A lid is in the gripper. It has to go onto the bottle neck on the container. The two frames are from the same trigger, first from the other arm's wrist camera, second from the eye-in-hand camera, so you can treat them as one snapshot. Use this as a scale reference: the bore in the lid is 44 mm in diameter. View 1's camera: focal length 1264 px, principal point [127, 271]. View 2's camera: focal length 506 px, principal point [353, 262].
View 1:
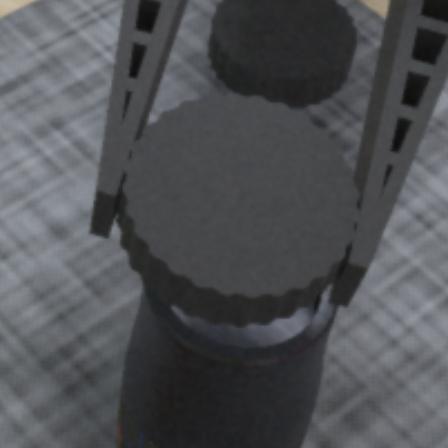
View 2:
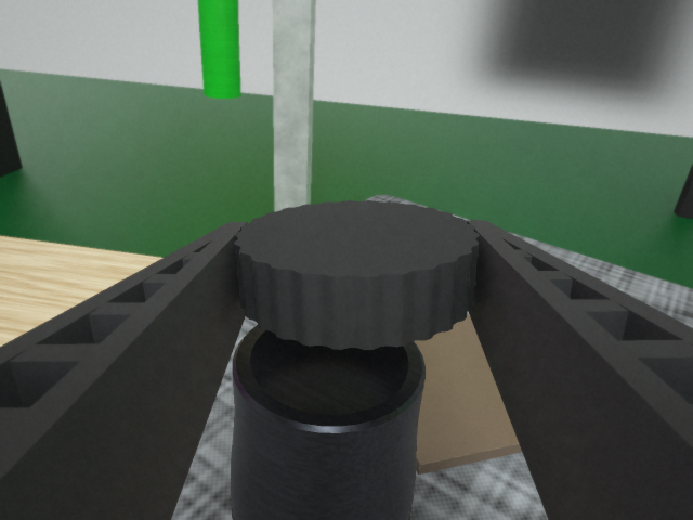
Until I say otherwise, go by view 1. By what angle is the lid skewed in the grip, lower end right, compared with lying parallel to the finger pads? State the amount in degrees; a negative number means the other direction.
0
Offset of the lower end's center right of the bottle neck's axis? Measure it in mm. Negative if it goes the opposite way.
-5
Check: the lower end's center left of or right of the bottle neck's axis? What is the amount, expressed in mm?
left, 5 mm
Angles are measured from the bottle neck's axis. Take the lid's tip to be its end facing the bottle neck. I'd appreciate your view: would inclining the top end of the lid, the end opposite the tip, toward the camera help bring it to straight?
No
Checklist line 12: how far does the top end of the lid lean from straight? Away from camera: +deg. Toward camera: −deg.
-7°
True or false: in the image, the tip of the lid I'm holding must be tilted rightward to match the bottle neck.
True
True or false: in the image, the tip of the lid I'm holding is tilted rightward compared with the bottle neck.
False
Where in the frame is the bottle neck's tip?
[242, 279]
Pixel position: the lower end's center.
[231, 224]
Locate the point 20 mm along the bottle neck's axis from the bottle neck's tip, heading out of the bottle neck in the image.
[255, 222]
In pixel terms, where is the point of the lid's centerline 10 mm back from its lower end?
[239, 198]
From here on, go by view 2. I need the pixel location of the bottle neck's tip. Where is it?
[330, 356]
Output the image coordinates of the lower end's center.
[357, 290]
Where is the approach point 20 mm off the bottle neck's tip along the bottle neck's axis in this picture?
[334, 280]
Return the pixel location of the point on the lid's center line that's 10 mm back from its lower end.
[356, 245]
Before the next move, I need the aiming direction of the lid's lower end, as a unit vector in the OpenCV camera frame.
[0.01, 0.93, 0.36]
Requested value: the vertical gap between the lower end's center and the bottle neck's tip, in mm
18 mm
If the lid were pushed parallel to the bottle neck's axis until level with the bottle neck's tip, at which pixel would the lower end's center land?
[351, 356]
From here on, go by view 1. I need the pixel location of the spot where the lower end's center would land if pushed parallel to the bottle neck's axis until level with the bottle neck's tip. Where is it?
[220, 274]
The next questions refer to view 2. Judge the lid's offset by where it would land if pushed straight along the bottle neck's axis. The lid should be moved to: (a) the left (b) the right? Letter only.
a
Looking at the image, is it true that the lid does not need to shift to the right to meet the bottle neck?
Yes
